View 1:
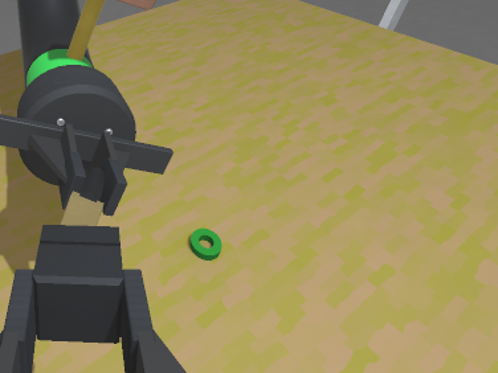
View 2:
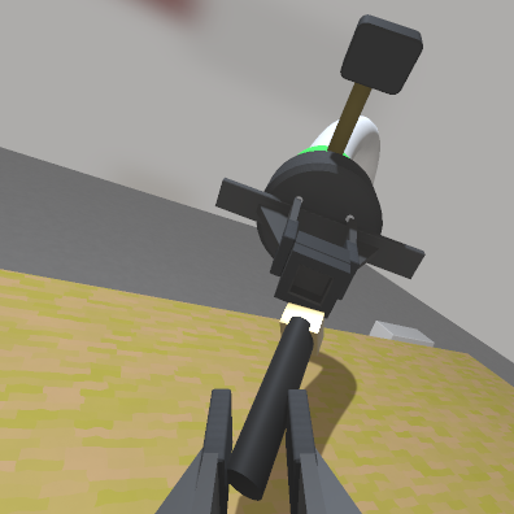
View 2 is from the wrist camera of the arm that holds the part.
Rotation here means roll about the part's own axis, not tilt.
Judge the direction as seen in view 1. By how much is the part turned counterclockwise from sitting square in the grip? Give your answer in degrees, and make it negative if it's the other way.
-6

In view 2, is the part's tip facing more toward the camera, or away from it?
Away

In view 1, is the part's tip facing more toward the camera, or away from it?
Toward

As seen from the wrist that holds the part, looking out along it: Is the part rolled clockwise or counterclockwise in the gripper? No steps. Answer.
Counterclockwise
